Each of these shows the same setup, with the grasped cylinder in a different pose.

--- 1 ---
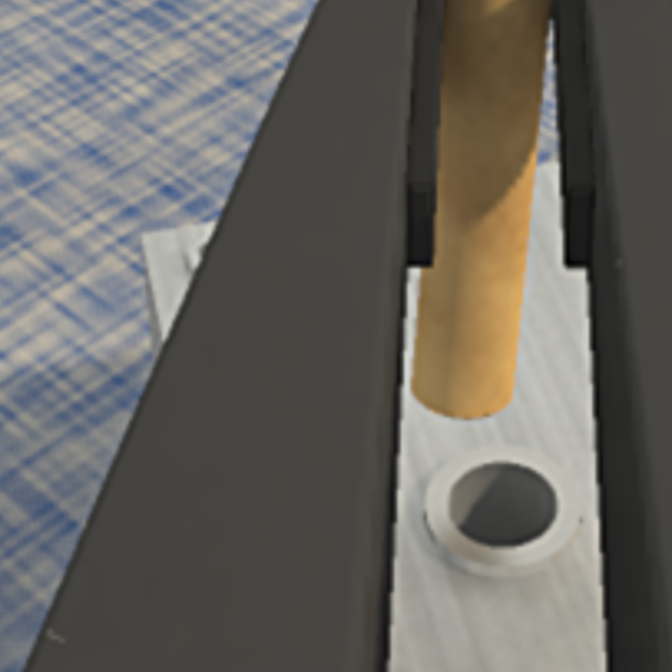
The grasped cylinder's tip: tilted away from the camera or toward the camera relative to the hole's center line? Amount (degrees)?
15° toward
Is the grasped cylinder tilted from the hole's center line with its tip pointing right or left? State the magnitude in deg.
4° left
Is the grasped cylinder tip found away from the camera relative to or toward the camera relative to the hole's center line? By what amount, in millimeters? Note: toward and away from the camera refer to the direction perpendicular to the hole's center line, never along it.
2.0 mm away
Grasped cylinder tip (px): x=461, y=395

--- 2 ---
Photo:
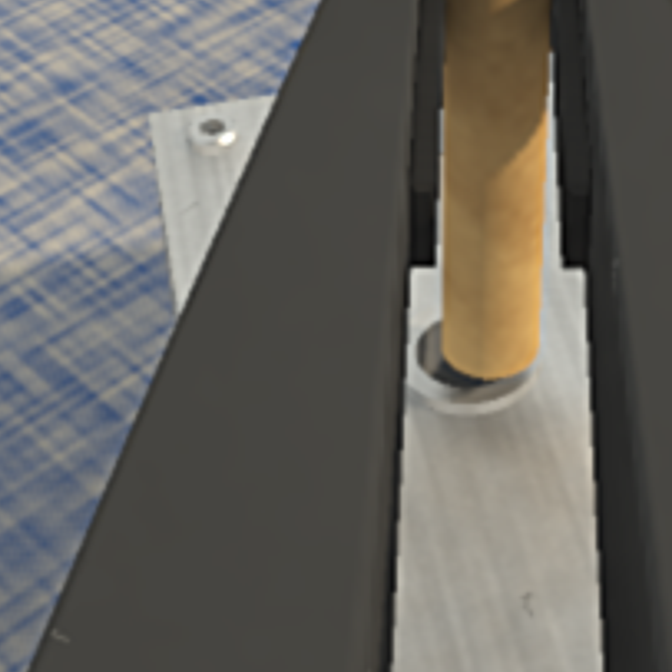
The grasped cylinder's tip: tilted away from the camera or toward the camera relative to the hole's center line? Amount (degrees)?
1° toward
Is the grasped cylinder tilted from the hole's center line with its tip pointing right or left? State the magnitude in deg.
2° left
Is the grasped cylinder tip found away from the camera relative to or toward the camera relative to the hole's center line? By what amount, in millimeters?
2.5 mm toward
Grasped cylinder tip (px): x=490, y=348

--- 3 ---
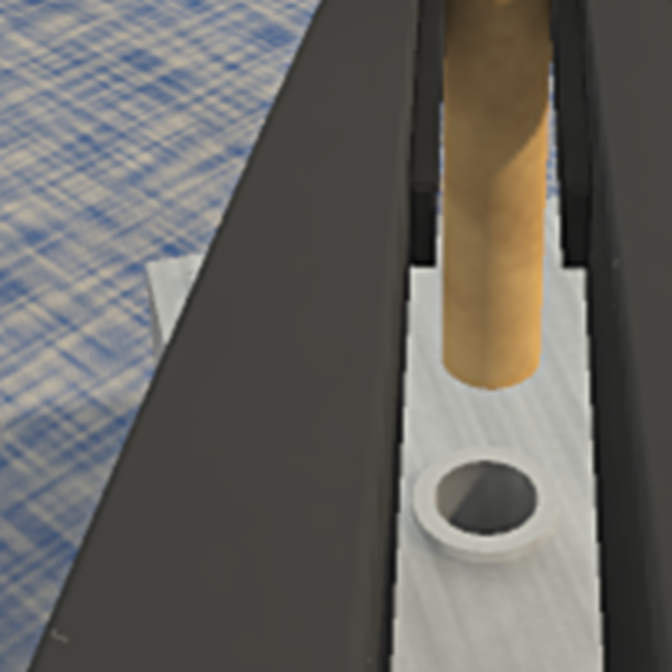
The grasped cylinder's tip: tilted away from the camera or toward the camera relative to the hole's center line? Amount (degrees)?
0°
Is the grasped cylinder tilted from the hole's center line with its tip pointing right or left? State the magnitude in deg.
0°
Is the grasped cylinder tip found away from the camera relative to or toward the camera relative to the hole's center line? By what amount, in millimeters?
0.1 mm away
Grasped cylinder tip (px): x=490, y=360
